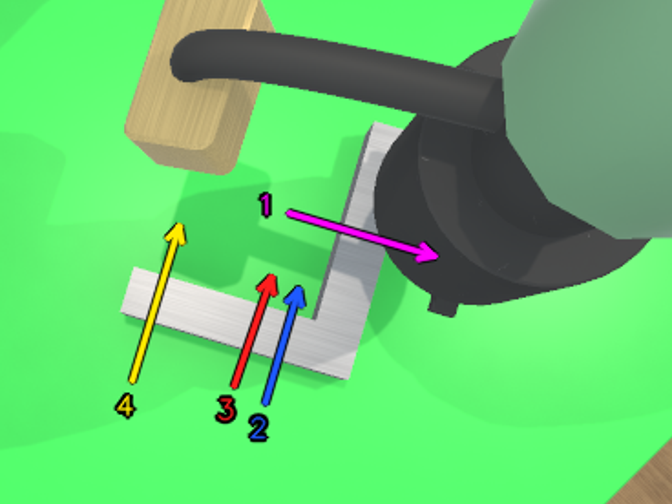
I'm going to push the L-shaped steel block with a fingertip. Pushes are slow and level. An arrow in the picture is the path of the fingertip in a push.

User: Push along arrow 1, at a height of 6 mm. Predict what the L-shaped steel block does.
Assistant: It slides, and turns clockwise by about 30° (seen from above).
